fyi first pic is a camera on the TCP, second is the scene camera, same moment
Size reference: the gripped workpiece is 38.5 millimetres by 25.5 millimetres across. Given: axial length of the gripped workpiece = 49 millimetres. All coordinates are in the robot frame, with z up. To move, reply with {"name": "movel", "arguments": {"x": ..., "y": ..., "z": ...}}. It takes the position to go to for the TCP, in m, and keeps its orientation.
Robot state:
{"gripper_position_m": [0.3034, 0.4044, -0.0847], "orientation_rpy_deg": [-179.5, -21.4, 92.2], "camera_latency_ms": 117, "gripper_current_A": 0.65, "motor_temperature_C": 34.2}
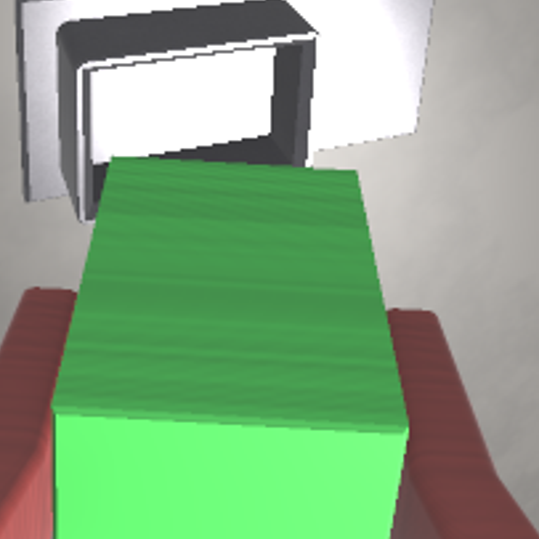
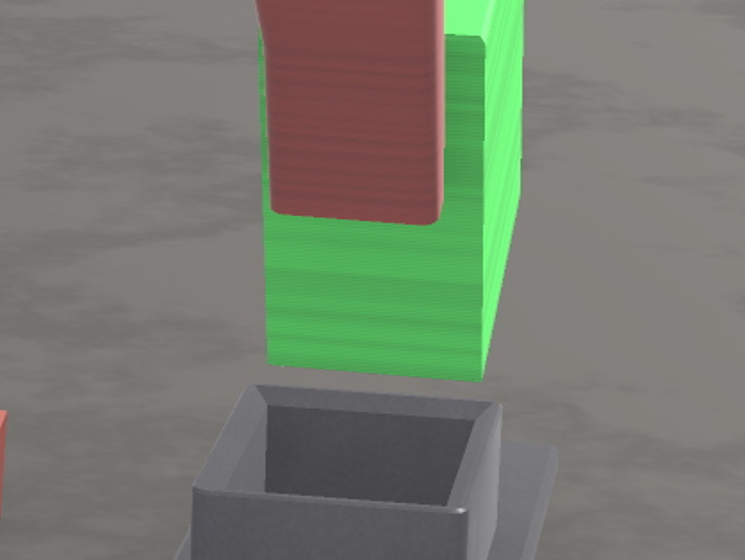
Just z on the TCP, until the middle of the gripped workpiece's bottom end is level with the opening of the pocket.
{"name": "movel", "arguments": {"x": 0.3034, "y": 0.4044, "z": -0.1067}}
